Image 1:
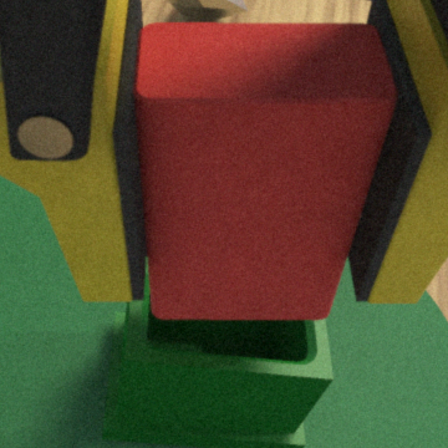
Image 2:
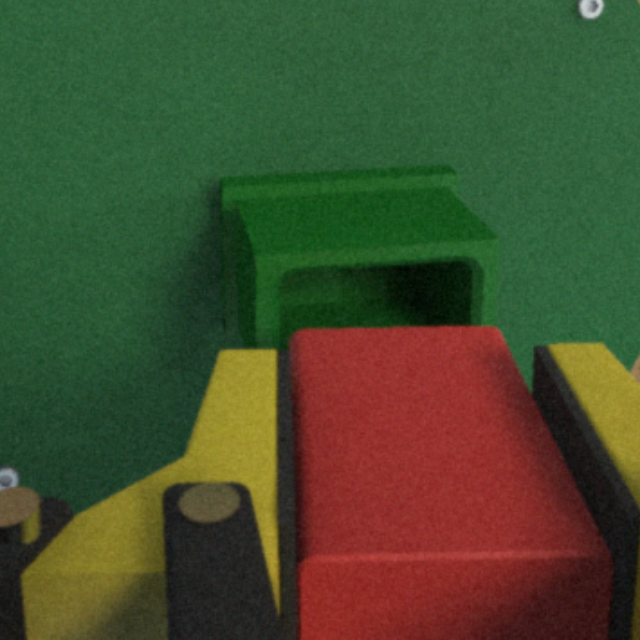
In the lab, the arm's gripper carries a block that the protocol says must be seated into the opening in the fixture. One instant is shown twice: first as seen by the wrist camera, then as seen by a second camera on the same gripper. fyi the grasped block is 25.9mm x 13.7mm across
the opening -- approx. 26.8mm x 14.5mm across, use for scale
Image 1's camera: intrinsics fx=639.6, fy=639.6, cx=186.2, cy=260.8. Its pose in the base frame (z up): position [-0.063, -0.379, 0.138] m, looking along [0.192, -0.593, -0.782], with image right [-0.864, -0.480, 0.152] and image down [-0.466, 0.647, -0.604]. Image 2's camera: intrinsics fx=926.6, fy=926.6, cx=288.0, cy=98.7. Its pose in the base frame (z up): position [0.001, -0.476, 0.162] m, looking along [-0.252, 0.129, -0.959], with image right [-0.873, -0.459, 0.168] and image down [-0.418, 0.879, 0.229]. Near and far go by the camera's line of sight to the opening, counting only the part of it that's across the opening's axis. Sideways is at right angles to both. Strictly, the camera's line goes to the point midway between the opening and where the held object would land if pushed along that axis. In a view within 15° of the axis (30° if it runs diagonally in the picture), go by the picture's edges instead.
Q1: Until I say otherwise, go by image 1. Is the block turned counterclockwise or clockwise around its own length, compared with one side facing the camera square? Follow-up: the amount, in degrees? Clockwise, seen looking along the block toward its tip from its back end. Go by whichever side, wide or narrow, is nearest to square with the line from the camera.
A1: Counterclockwise, 7°
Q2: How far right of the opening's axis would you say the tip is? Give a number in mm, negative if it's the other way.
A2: -0.3
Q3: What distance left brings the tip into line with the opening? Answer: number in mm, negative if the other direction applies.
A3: -0.3
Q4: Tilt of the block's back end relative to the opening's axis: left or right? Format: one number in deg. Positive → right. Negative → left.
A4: -8
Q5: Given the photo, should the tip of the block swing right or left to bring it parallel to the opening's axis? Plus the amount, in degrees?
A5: Left, 8°
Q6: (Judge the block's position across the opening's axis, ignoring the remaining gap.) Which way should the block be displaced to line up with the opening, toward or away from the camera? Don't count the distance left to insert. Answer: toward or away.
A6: away
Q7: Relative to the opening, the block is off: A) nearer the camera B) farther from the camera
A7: A
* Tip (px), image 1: (238, 282)
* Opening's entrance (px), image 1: (229, 313)
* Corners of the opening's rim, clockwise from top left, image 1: (151, 270), (303, 286), (311, 359), (146, 343)
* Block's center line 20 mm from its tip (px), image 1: (248, 189)
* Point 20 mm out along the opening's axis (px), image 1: (258, 237)
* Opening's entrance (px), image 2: (379, 320)
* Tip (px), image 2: (395, 376)
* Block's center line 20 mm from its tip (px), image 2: (419, 479)
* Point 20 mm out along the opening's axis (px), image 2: (424, 400)
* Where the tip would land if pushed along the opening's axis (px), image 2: (371, 333)
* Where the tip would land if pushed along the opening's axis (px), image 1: (224, 322)
